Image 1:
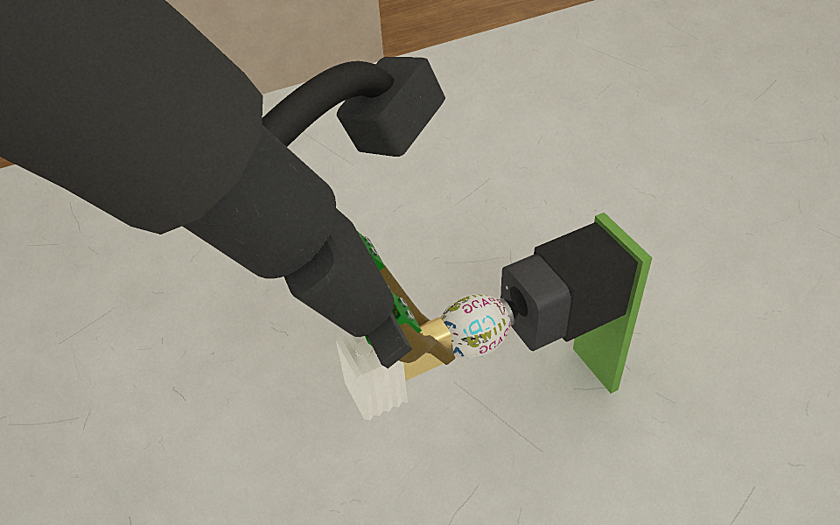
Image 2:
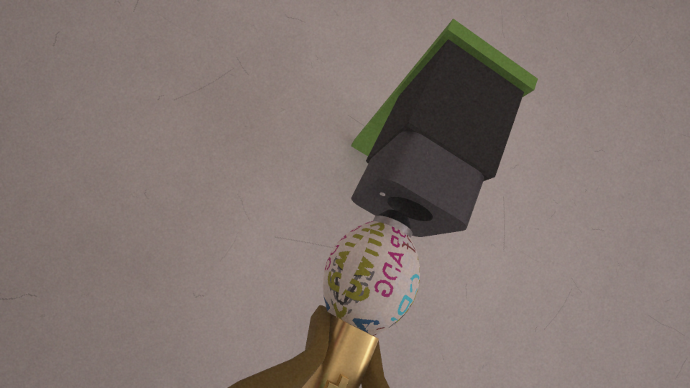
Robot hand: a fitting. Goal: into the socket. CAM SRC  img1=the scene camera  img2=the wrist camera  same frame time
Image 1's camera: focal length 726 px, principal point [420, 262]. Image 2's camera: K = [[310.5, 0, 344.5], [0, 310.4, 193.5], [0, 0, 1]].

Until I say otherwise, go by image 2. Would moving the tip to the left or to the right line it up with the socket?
right
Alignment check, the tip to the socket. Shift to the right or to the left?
right
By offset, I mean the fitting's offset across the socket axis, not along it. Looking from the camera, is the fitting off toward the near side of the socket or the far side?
Far side
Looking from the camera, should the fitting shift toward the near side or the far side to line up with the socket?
Near side
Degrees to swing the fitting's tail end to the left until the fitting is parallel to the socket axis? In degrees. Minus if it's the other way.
0
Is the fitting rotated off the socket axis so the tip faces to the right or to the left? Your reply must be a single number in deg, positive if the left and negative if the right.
0
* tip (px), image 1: [513, 308]
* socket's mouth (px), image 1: [518, 301]
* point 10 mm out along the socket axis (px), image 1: [502, 308]
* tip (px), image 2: [397, 215]
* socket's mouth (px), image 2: [409, 209]
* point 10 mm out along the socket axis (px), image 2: [398, 233]
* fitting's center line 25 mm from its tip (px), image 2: [370, 276]
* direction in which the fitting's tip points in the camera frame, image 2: [0.43, -0.84, 0.31]
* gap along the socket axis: 2.2 mm
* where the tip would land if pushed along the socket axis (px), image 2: [399, 210]
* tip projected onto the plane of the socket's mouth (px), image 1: [517, 307]
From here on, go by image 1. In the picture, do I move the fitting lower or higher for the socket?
Move it higher in the picture.
